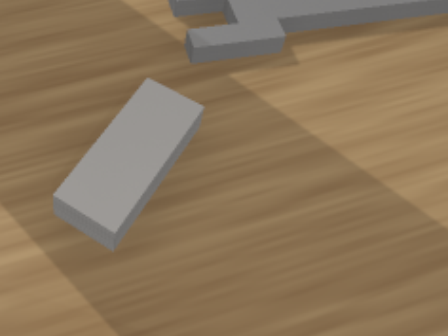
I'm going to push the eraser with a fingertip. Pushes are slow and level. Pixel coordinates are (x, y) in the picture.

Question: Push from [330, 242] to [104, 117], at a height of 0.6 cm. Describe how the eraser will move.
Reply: It slides, and turns counterclockwise by about 55° (seen from above).
